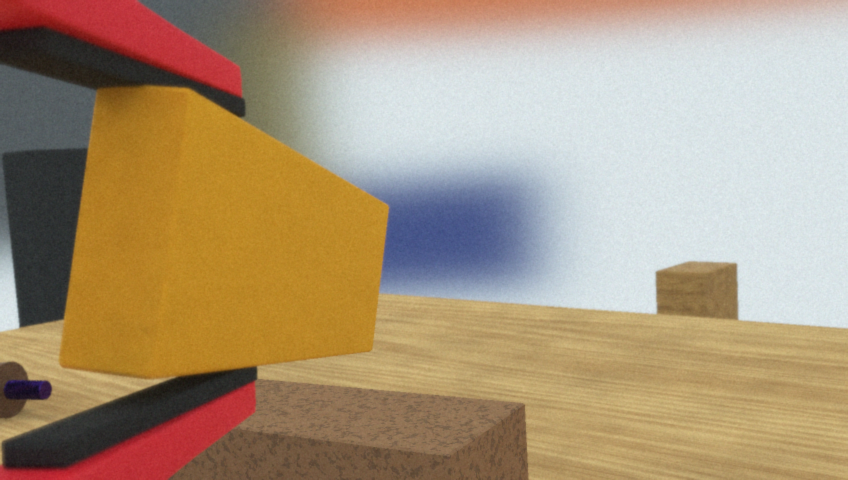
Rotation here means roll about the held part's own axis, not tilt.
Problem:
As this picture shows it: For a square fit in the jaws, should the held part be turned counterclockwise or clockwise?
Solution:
counterclockwise

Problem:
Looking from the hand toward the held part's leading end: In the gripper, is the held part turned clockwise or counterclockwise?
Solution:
clockwise
